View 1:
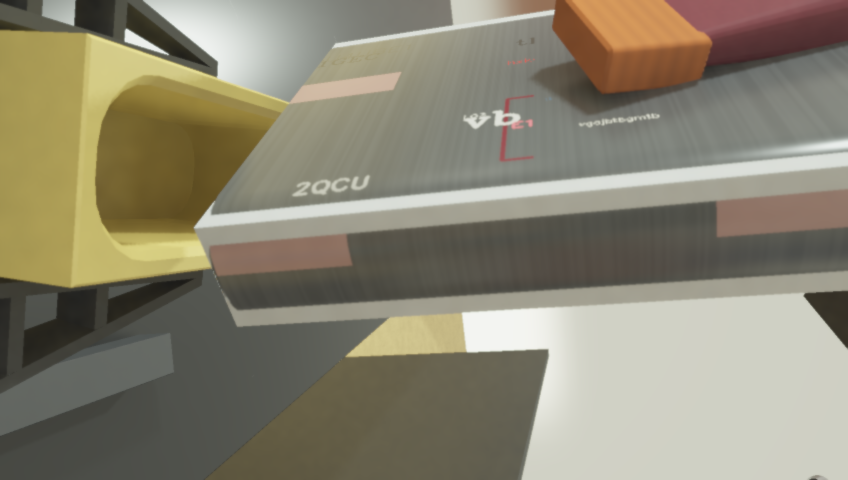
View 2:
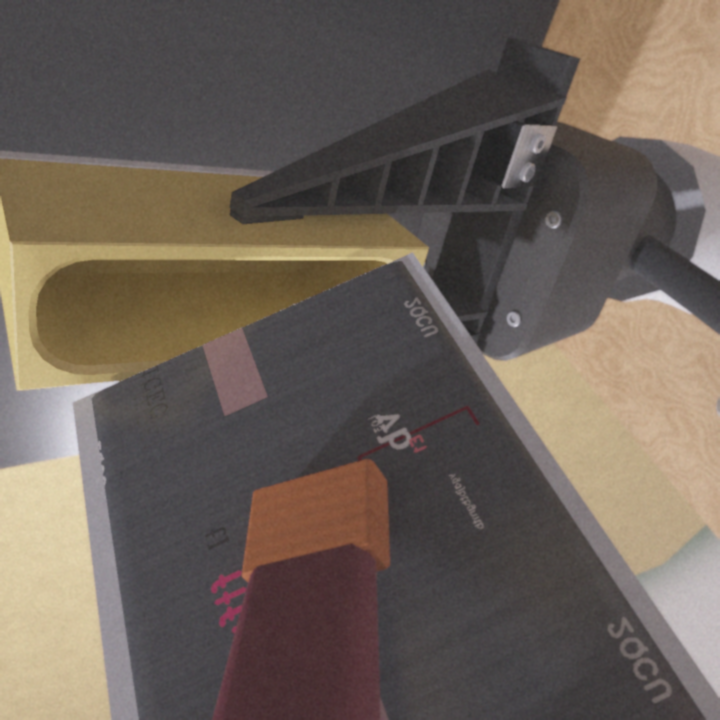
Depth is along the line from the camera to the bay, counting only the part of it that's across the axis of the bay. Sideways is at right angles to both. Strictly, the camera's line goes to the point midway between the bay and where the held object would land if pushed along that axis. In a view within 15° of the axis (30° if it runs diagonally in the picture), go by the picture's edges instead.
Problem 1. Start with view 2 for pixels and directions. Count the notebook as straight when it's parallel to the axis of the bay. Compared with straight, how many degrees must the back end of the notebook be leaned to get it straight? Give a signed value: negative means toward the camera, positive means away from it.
-7°

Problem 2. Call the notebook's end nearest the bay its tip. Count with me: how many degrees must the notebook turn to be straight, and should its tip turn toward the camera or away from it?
7 degrees, away from the camera.

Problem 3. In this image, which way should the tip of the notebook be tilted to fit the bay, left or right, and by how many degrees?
Left, 9 degrees

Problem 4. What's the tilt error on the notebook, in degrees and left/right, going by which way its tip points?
9° right

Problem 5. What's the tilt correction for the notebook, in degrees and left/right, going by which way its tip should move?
9° left

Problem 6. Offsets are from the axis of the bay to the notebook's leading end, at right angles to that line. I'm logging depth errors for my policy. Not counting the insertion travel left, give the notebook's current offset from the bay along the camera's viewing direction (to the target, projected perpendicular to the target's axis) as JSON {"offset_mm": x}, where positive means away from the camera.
{"offset_mm": 5}

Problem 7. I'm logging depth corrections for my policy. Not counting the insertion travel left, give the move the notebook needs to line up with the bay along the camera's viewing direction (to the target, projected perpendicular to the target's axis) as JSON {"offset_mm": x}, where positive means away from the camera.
{"offset_mm": -5}

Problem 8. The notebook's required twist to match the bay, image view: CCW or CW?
CW

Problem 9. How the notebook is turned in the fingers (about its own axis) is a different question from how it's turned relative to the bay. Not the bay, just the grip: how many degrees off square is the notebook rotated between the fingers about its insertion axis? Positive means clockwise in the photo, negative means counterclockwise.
9°

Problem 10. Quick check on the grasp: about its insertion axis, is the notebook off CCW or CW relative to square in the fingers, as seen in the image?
CW
